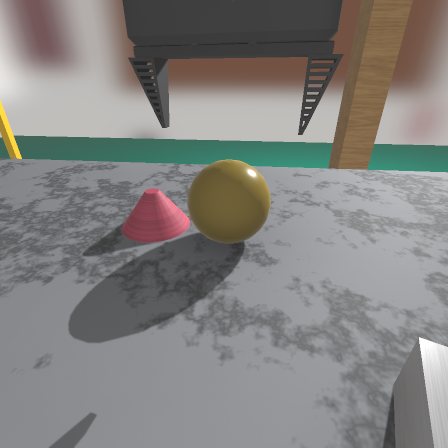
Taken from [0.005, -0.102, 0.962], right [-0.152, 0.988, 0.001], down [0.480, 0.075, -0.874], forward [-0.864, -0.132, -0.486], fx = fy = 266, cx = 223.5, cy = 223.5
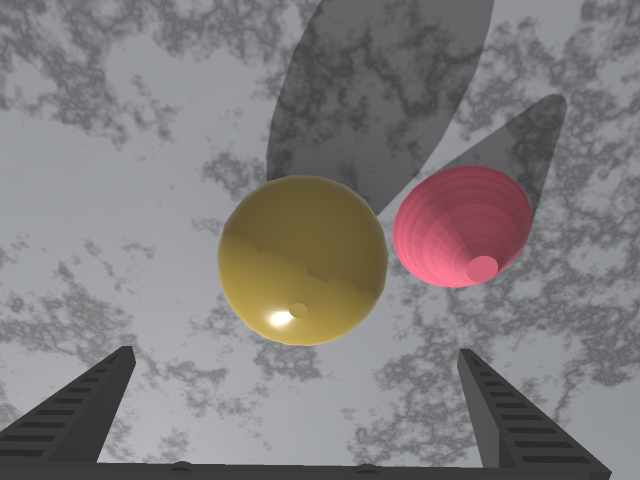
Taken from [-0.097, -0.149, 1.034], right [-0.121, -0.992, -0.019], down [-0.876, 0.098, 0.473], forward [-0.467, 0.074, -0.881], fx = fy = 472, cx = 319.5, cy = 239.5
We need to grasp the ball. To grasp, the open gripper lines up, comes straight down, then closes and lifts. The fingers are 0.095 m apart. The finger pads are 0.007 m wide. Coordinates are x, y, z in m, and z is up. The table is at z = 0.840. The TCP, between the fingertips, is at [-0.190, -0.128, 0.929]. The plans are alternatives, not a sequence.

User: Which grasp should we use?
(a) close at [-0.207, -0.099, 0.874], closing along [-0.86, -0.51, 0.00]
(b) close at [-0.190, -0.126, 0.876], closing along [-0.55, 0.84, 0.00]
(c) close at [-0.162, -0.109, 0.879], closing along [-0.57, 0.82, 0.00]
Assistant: (b)

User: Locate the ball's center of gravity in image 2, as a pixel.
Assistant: [303, 259]
